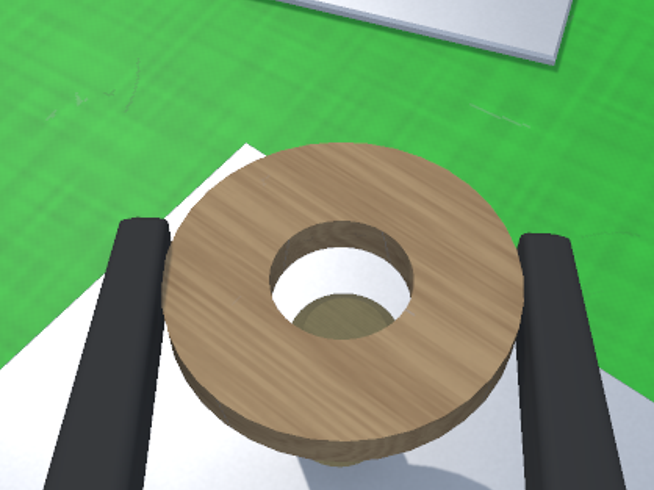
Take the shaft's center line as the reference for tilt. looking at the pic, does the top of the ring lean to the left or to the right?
left
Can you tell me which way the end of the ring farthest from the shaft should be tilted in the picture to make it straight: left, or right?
Right
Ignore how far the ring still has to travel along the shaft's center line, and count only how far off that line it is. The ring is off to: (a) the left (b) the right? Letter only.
a
